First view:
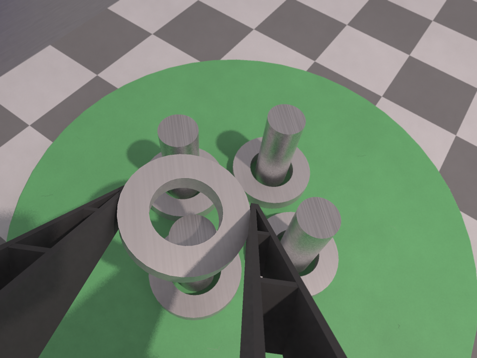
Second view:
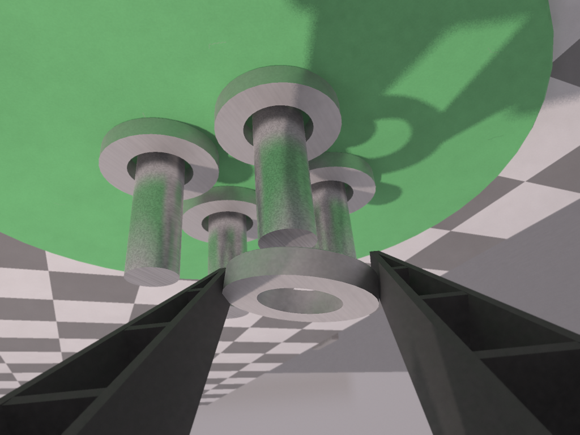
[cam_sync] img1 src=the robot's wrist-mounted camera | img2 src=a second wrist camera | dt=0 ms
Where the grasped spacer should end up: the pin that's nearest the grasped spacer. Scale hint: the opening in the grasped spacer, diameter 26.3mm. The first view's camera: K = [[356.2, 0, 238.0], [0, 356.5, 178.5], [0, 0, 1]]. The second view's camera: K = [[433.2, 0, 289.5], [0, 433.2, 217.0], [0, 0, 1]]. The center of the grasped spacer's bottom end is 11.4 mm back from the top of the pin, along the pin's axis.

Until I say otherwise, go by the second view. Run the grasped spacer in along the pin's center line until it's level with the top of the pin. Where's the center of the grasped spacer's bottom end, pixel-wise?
(298, 244)
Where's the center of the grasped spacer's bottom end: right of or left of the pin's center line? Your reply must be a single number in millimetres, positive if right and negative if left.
+3.3
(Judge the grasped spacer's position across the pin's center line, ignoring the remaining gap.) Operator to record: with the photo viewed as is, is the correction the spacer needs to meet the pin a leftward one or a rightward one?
Leftward
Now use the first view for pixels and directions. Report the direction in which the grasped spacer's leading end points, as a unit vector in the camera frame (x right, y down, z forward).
[-0.24, 0.48, 0.85]
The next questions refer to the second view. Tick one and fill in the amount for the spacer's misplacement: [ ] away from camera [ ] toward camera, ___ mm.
Away from camera, 2.0 mm
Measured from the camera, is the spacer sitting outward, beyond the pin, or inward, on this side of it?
Outward
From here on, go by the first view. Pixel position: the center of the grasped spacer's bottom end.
(184, 219)
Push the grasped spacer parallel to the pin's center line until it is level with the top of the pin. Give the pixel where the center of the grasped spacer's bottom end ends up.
(185, 230)
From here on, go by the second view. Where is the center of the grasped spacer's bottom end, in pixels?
(301, 276)
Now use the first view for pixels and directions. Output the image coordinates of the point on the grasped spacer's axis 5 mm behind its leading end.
(185, 213)
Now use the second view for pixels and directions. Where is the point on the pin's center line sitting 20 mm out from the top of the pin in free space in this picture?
(292, 302)
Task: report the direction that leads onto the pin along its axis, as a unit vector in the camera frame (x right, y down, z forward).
[-0.08, -0.87, 0.48]
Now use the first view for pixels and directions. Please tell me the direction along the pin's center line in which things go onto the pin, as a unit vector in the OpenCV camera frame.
[-0.08, 0.50, 0.86]
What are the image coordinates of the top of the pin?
(192, 236)
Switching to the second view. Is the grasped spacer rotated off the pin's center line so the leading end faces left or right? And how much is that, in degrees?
9.0° right
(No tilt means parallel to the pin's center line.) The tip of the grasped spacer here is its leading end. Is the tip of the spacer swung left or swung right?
It's swung right.
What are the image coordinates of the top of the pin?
(287, 242)
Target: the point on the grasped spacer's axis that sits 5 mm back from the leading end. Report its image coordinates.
(300, 292)
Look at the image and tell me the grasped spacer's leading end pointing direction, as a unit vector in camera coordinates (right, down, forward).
[0.08, -0.88, 0.46]
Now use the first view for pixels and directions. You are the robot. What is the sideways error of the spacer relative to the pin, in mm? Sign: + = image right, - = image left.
-2.5 mm
